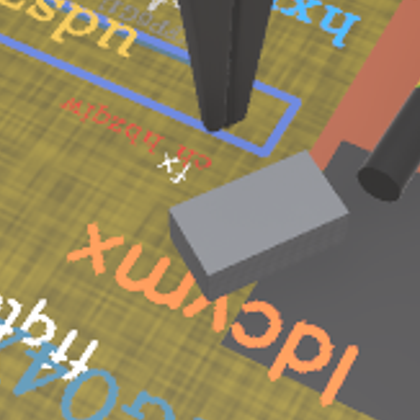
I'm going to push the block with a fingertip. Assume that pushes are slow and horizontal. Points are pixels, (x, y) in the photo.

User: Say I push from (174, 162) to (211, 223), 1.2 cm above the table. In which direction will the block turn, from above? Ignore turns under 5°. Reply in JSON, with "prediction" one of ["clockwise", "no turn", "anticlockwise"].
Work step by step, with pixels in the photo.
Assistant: In the photo, it goes mostly down.
The center of mass is at (258, 225). Projected to the push's height, it's at (258, 220).
The push's line passes left of the center of mass.
Pushing down, left of the center of mass, turns it counterclockwise.
Answer: {"prediction": "anticlockwise"}
